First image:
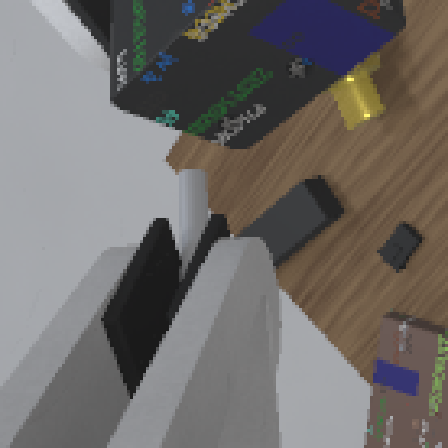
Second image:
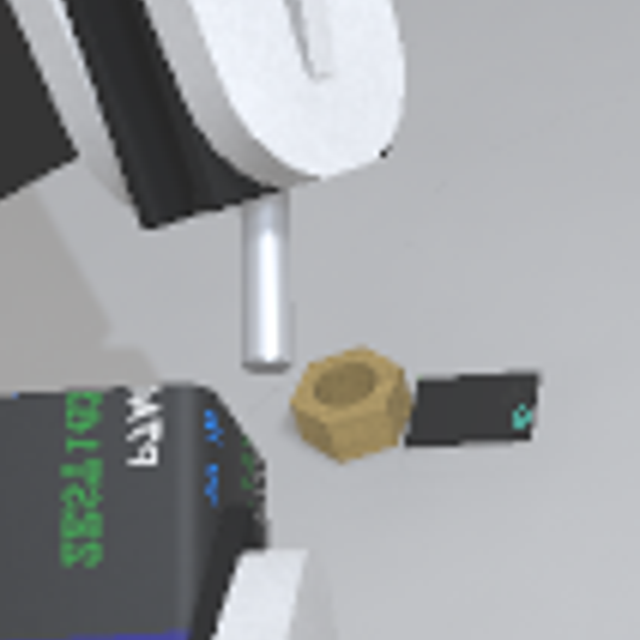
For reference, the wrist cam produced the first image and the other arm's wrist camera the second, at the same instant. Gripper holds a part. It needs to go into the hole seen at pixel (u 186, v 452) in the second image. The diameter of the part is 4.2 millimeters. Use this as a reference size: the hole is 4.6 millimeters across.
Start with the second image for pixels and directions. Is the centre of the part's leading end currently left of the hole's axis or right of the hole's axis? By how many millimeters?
Right, 6.8 mm

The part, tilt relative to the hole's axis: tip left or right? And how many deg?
0°

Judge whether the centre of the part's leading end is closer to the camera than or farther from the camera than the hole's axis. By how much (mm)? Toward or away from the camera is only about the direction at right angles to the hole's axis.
Closer, 3.9 mm
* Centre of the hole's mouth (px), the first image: (231, 123)
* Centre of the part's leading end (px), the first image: (192, 175)
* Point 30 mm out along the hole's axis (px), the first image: (242, 297)
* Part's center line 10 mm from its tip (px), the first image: (194, 231)
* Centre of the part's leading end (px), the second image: (267, 367)
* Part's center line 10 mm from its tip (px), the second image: (265, 256)
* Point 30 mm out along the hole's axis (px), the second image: (185, 128)
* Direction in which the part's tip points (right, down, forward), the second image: [0.05, 0.97, -0.24]
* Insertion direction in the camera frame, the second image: [0.05, 0.97, -0.24]
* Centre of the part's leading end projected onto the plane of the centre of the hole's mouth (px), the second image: (267, 438)
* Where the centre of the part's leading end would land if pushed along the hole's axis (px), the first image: (190, 141)
